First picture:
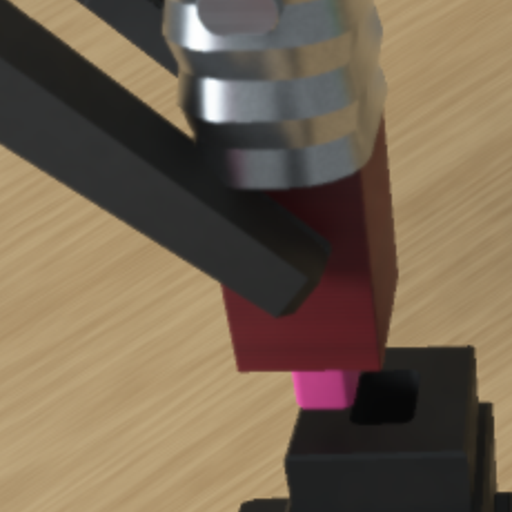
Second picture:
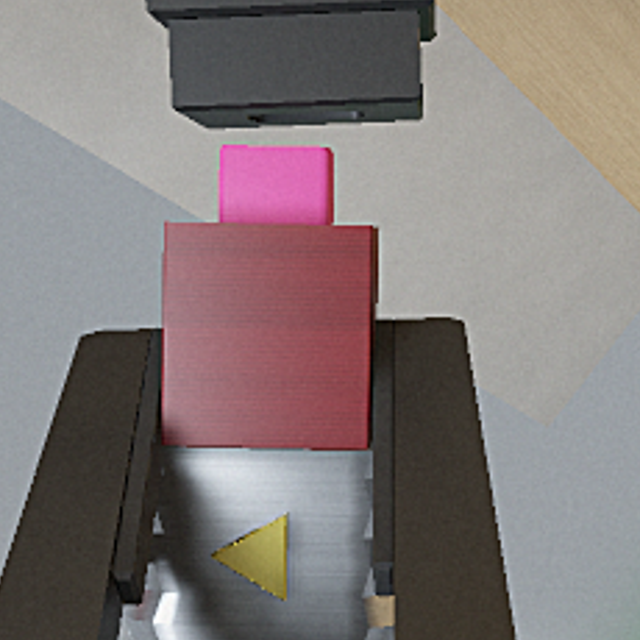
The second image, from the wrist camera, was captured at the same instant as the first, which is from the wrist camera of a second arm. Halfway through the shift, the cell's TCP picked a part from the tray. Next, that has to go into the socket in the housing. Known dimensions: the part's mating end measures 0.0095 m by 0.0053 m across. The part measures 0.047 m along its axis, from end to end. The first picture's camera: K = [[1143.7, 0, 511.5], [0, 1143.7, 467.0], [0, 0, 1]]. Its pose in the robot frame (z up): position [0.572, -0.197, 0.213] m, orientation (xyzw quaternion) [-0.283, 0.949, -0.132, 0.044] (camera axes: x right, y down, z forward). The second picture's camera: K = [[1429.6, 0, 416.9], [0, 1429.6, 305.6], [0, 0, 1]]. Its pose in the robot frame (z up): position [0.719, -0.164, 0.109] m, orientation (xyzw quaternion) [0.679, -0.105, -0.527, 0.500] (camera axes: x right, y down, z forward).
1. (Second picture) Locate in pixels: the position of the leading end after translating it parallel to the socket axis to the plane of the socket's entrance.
(276, 112)

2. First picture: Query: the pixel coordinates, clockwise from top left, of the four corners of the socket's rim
(360, 370), (421, 369), (413, 423), (347, 425)

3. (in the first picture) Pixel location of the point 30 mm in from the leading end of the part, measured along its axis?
(286, 59)

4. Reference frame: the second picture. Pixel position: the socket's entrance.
(305, 116)

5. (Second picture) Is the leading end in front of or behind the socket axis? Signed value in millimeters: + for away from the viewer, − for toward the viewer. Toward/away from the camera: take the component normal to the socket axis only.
-4.4

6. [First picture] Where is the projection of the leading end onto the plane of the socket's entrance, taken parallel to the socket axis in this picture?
(335, 408)

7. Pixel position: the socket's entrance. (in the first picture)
(386, 396)

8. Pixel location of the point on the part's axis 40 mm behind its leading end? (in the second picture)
(270, 608)

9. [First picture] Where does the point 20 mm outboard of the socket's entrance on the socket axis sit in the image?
(364, 198)

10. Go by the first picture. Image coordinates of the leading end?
(331, 381)

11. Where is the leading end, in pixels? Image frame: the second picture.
(277, 147)

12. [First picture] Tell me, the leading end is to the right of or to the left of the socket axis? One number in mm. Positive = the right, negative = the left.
-5.0

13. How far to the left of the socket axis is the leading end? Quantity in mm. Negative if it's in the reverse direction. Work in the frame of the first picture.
5.0
